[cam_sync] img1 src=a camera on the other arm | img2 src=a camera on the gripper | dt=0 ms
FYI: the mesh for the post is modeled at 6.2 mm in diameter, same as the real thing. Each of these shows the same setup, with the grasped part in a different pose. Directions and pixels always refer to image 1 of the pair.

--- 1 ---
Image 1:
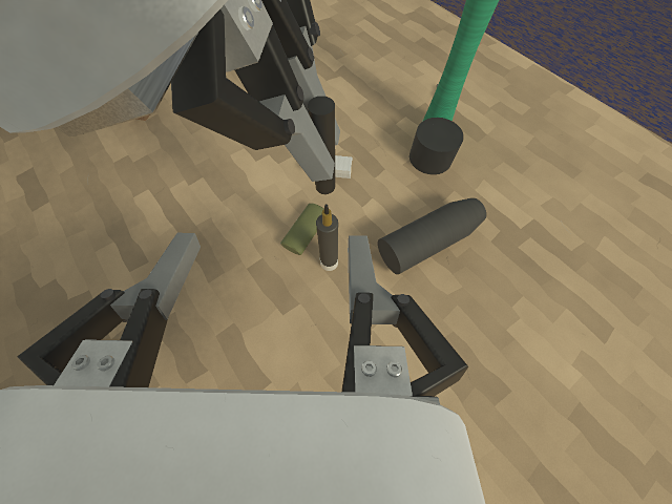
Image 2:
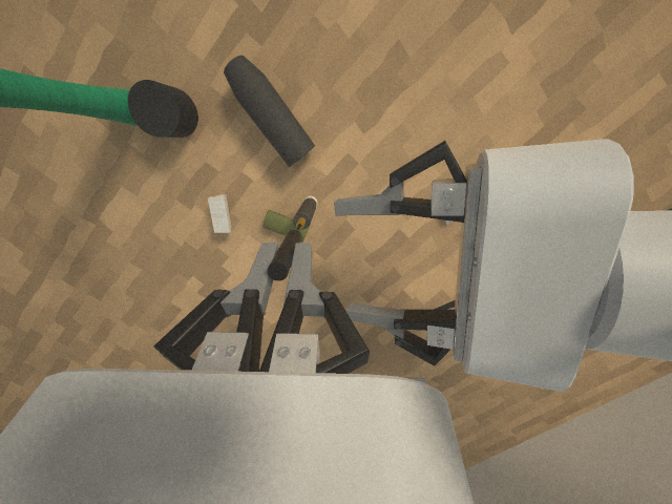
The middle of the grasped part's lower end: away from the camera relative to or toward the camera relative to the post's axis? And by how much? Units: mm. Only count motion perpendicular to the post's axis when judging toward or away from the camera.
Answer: 0 mm
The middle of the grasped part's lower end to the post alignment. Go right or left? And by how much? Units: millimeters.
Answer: 0 mm
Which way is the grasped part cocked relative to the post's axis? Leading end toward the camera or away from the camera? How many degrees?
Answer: 0°

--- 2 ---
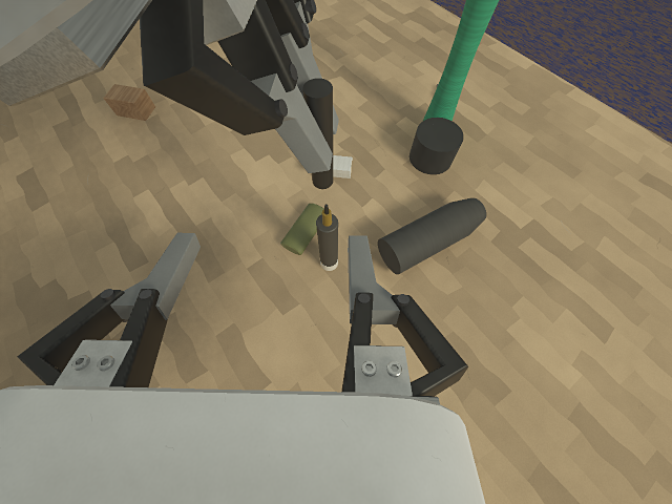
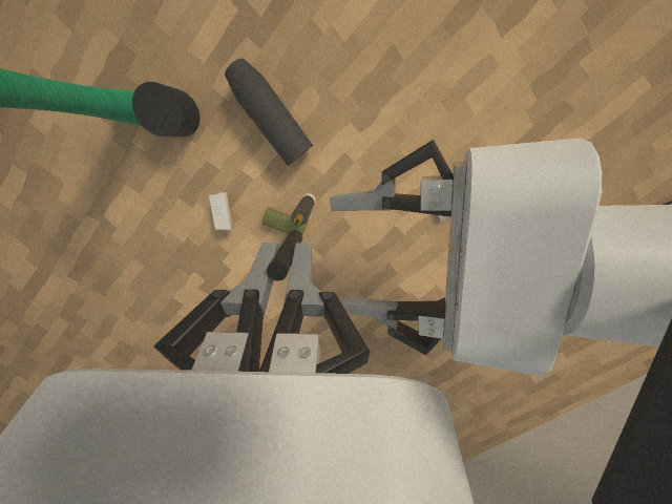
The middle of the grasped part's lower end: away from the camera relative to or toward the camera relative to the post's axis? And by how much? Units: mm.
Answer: toward, 4 mm
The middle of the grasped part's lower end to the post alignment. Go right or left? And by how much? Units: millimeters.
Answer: right, 1 mm
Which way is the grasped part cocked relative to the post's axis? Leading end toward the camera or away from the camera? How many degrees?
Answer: toward, 1°

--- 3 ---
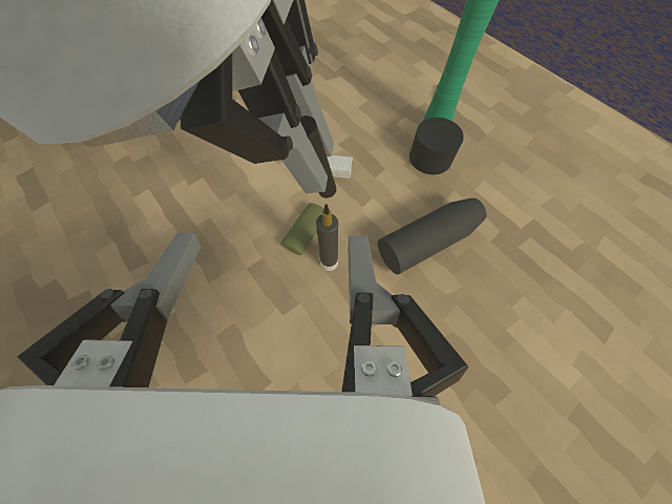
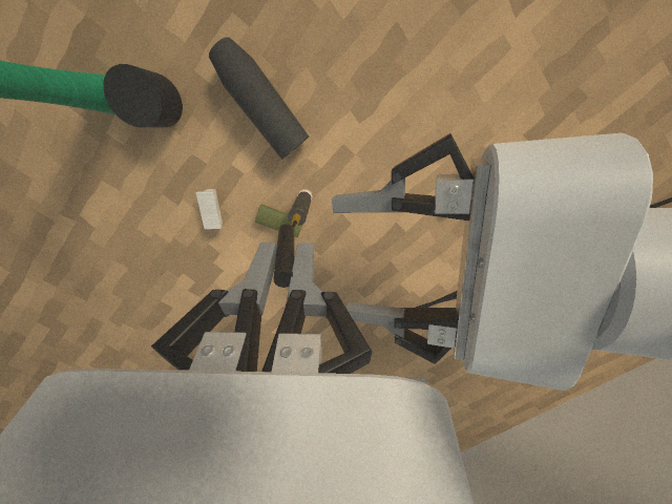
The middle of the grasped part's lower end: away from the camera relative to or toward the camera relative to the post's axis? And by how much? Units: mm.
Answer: away, 3 mm
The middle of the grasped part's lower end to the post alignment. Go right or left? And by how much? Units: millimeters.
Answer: left, 1 mm
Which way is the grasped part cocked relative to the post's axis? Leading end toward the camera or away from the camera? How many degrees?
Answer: away, 5°

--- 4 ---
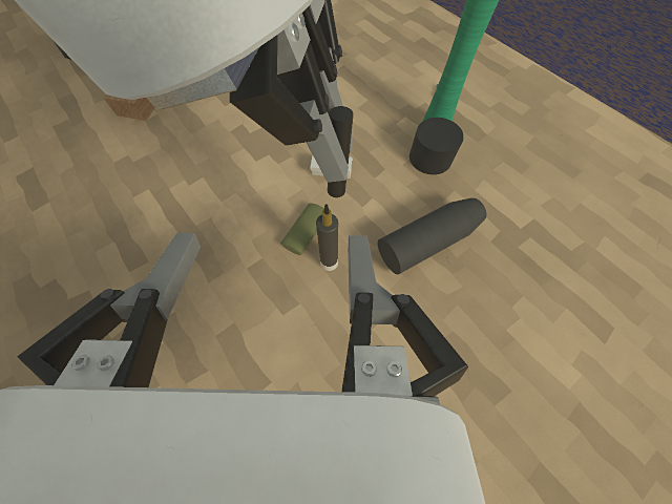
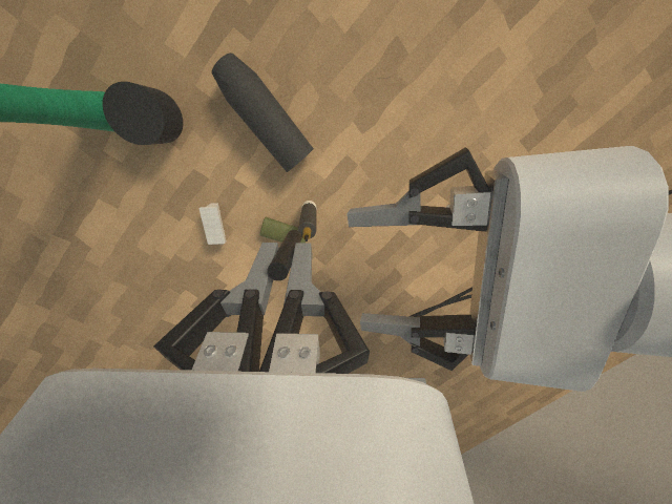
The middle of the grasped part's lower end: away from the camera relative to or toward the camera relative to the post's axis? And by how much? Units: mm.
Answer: away, 7 mm
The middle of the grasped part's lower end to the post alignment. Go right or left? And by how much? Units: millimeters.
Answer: left, 6 mm
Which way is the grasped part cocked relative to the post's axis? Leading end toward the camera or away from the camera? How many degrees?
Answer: toward, 5°
